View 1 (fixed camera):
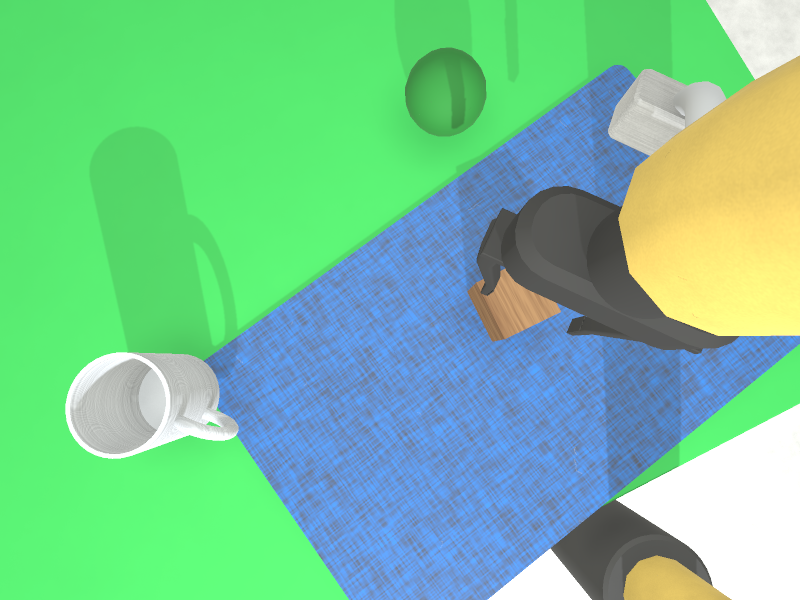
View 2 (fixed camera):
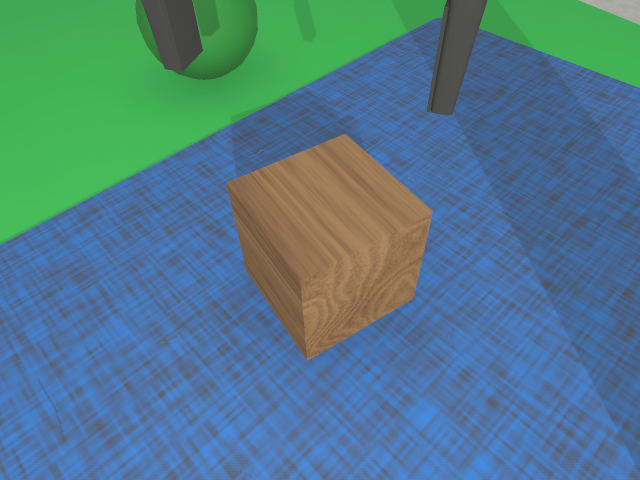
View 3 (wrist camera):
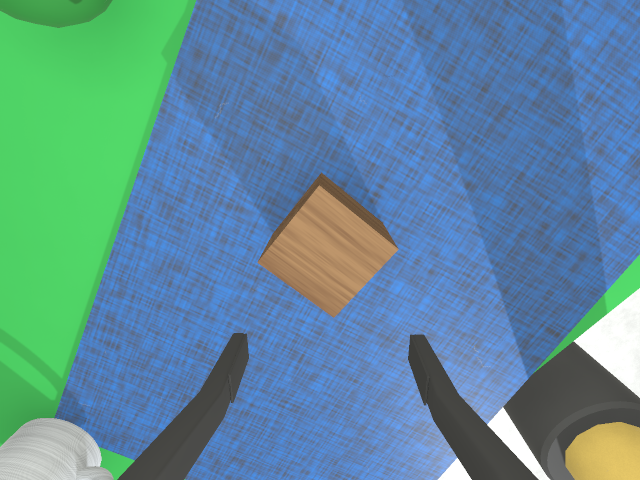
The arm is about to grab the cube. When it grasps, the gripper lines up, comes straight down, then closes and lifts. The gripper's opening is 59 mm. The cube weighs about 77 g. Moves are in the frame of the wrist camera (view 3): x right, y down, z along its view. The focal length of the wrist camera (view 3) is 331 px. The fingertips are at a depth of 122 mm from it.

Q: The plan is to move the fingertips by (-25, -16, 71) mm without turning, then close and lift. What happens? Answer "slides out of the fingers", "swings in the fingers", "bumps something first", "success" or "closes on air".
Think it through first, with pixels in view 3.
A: Open fingertips: (231, 279) and (332, 280)
Their height above the table: 31 mm
Way in: a finger hits the cube at (333, 287).
Answer: bumps something first
